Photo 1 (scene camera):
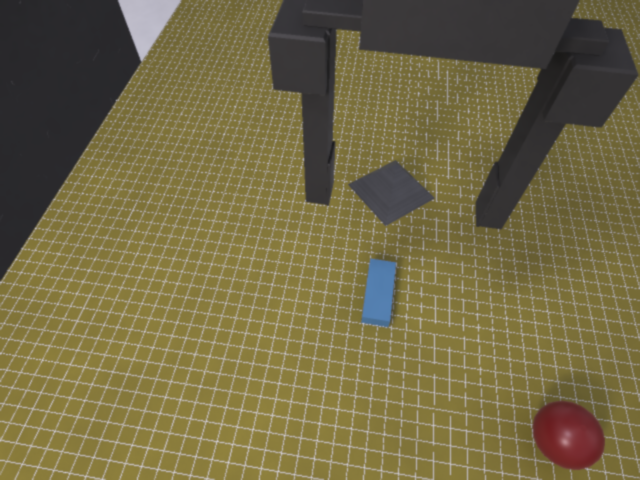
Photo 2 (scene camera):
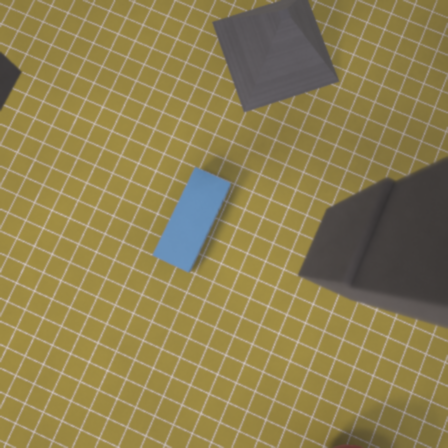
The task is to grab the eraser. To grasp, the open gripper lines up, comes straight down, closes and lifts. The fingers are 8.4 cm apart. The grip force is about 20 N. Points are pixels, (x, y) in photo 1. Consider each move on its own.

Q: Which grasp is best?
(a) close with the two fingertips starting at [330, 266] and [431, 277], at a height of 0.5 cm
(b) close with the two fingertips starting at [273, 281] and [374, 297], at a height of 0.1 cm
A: (a)
